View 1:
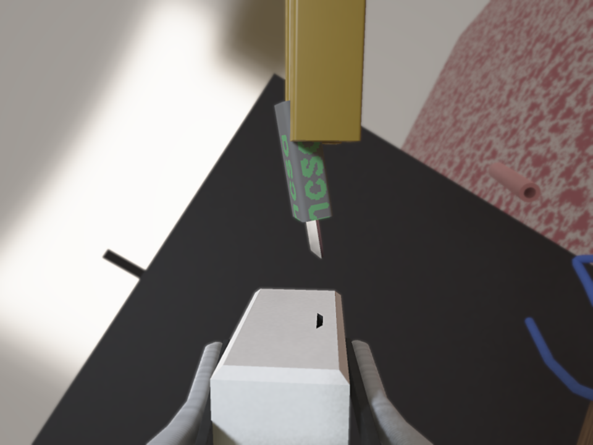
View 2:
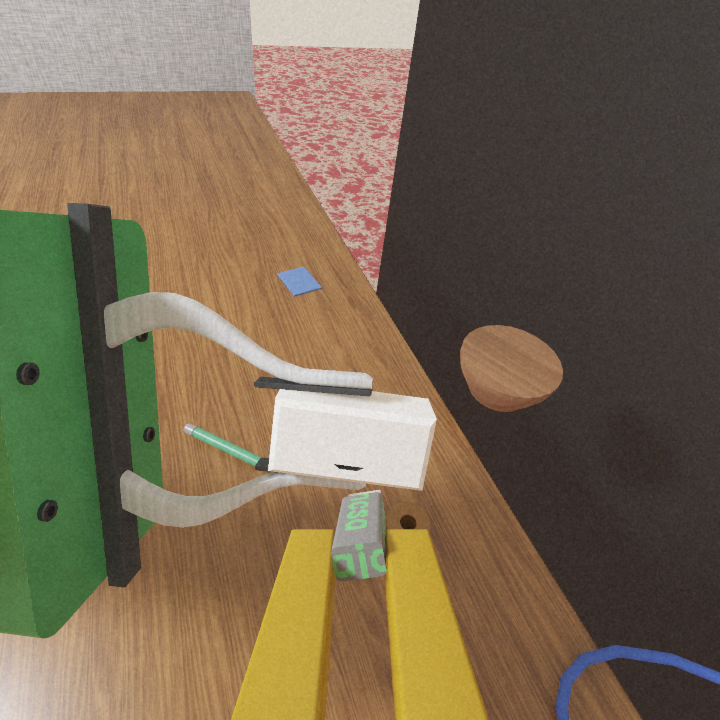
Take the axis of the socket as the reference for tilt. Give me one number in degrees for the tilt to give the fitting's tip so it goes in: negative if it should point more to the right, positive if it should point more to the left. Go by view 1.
+9°
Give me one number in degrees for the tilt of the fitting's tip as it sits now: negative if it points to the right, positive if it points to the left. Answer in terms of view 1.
-9°
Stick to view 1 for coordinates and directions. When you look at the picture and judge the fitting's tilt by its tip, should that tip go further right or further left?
The tip should go further left.
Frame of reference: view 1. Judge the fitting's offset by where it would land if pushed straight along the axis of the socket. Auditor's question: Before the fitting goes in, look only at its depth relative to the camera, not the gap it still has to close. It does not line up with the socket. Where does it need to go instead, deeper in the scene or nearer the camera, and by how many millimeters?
Nearer the camera, 4 mm
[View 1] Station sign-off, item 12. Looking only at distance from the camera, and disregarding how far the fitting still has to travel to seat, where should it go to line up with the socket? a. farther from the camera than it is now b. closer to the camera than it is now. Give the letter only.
b
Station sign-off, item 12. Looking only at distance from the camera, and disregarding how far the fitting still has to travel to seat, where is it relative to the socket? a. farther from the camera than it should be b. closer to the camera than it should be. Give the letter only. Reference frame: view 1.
a
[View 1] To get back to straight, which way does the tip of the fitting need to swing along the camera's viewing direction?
Toward the camera
